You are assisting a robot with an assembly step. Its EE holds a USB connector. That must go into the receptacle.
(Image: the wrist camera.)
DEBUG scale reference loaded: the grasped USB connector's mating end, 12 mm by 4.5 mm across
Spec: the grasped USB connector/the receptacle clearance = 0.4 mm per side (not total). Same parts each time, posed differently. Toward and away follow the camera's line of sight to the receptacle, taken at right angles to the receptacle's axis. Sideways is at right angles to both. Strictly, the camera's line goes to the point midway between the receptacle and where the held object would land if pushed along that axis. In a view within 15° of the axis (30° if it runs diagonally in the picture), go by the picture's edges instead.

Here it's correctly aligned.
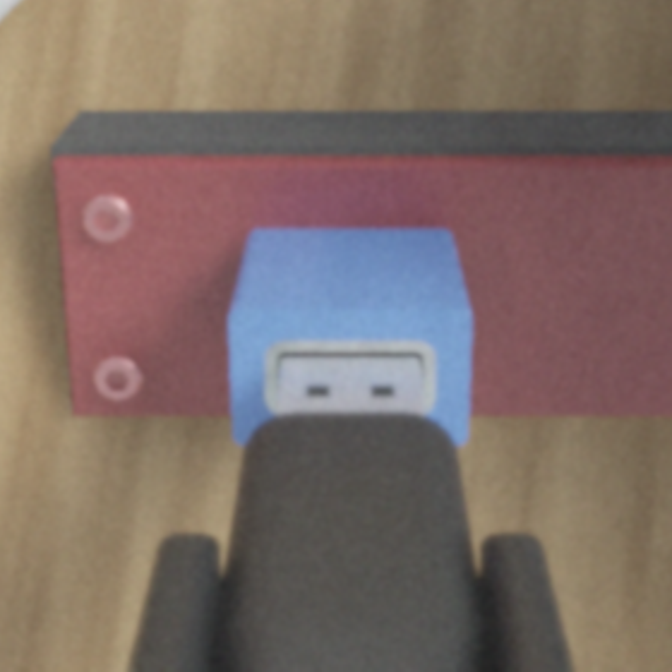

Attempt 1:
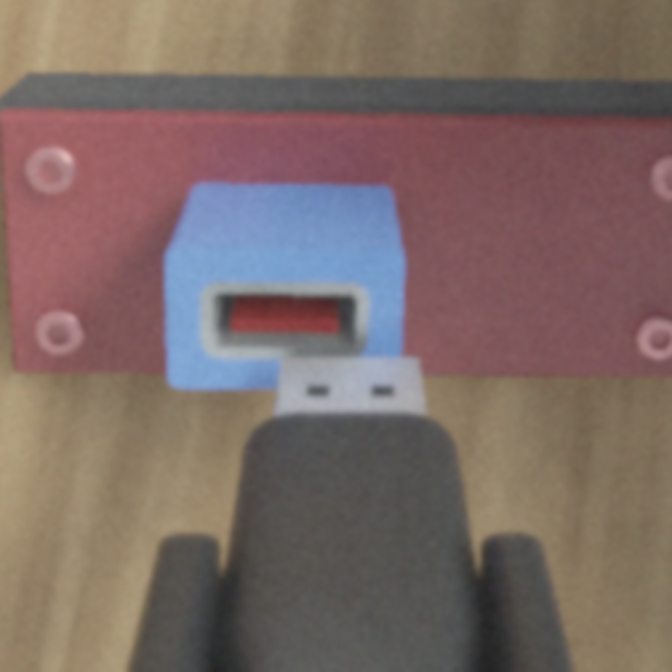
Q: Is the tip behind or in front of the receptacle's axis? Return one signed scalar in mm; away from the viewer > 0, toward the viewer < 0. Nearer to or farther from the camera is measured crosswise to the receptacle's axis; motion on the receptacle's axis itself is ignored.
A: 4

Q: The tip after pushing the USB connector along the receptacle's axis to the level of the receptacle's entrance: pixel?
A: (349, 364)

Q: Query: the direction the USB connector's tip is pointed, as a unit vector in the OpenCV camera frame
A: [0.00, -0.27, 0.96]

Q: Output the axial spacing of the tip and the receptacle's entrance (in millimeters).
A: 3 mm

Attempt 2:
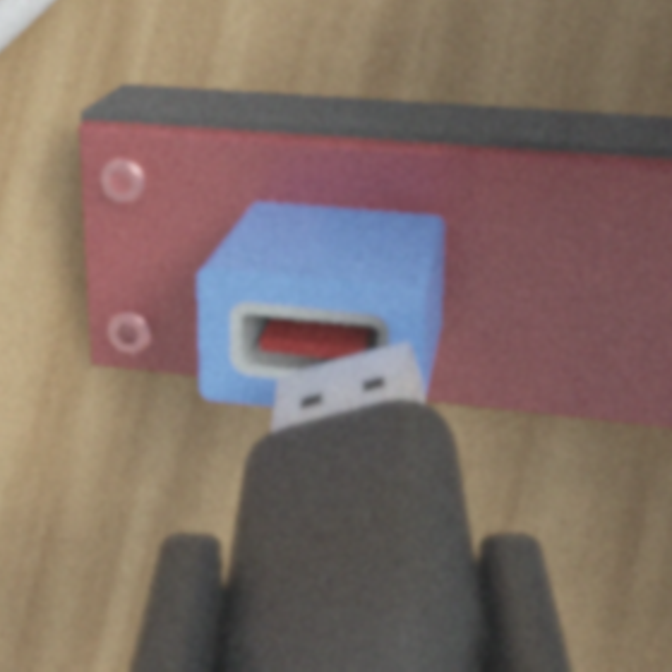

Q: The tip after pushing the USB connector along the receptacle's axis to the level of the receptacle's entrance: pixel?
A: (358, 358)

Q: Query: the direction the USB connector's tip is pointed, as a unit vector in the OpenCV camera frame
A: [0.00, -0.27, 0.96]

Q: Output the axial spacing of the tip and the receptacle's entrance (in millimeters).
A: 4 mm

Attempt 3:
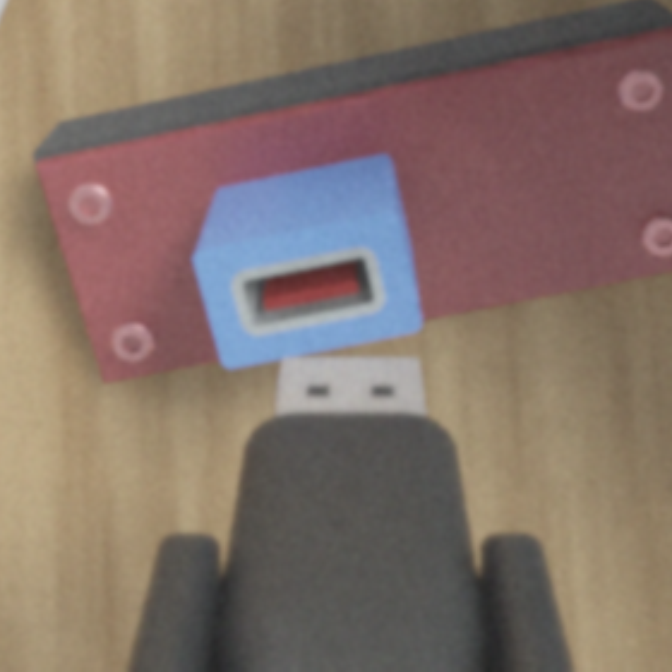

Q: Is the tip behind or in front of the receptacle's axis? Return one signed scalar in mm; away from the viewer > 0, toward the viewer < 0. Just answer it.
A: 1

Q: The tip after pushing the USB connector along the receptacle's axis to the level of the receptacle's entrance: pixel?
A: (350, 301)

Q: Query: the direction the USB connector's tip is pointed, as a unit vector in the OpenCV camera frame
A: [0.00, -0.27, 0.96]

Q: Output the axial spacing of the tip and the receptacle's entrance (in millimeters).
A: 15 mm

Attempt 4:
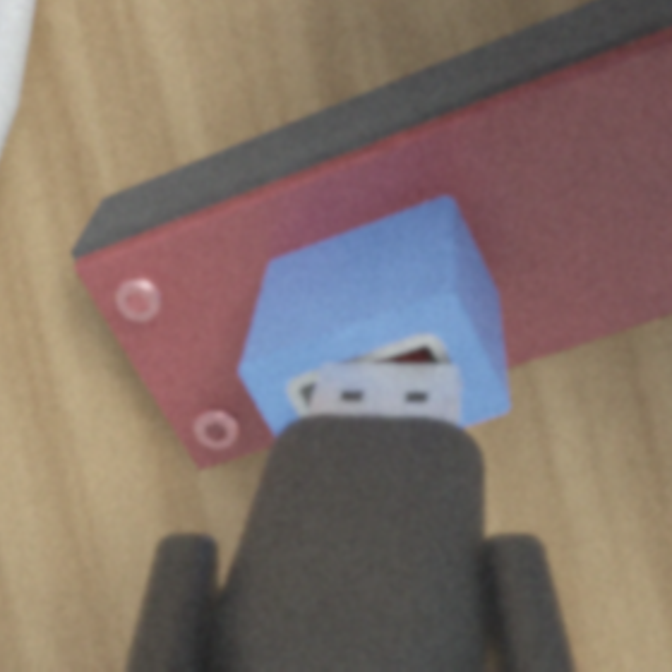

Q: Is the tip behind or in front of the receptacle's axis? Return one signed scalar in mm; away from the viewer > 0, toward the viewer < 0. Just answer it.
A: -1

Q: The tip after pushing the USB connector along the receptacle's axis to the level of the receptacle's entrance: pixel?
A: (391, 381)

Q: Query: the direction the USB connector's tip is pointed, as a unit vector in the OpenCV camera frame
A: [0.12, -0.25, 0.96]

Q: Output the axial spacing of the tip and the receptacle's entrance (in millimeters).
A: 1 mm
